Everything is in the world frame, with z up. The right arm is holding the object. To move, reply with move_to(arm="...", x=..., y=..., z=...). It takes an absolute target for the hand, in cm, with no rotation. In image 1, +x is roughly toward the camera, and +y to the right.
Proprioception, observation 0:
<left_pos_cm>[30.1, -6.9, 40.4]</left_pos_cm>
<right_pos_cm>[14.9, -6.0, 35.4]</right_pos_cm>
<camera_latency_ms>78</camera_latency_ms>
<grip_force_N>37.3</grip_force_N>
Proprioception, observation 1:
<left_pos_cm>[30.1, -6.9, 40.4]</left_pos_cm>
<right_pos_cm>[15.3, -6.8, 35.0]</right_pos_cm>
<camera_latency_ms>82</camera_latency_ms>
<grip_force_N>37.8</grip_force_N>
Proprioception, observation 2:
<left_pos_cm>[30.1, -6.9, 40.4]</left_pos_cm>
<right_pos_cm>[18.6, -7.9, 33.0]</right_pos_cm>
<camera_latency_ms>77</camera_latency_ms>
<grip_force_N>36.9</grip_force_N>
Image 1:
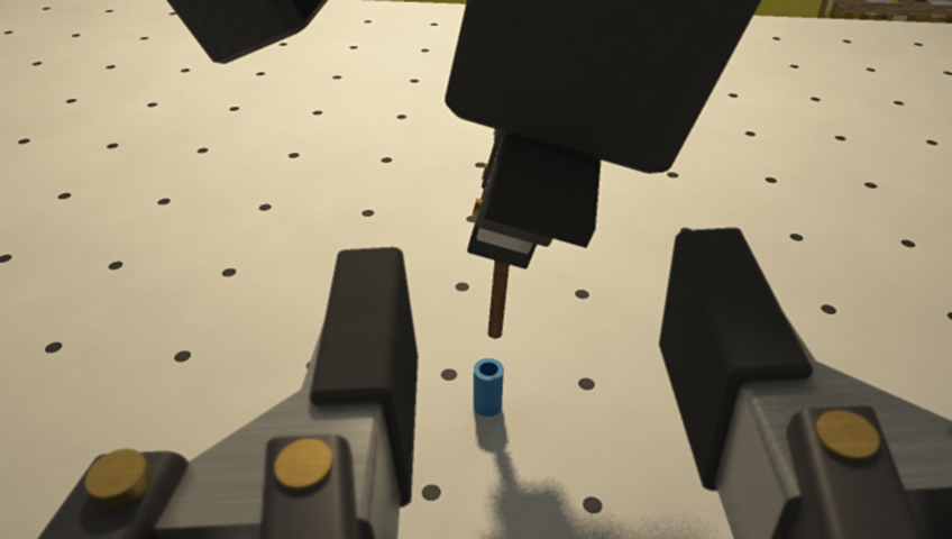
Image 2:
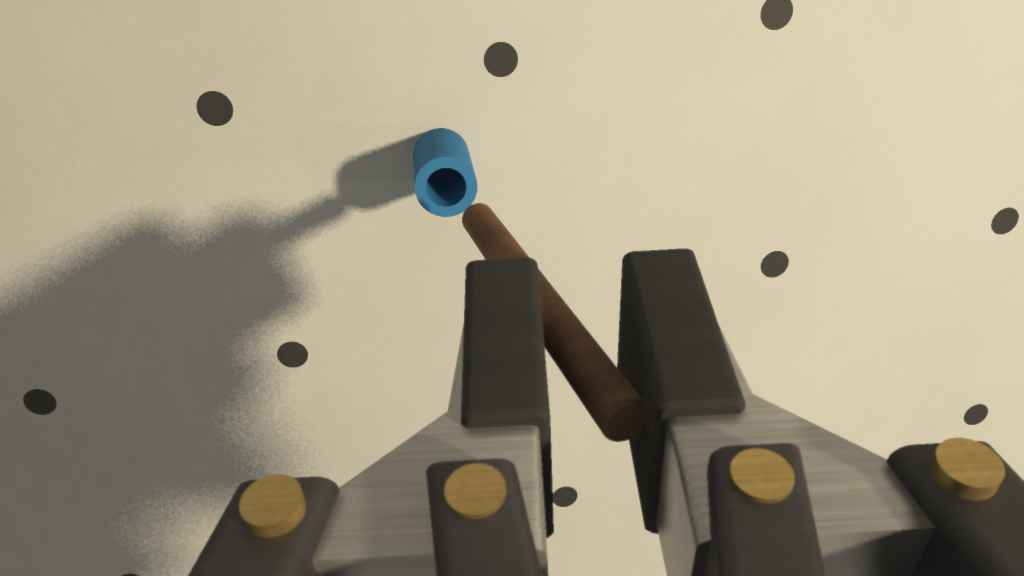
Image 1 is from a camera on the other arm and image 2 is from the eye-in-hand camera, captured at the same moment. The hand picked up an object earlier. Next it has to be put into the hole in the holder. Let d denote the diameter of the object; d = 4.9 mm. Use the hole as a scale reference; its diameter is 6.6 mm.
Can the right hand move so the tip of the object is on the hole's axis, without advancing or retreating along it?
move_to(arm="right", x=19.0, y=-8.0, z=33.0)
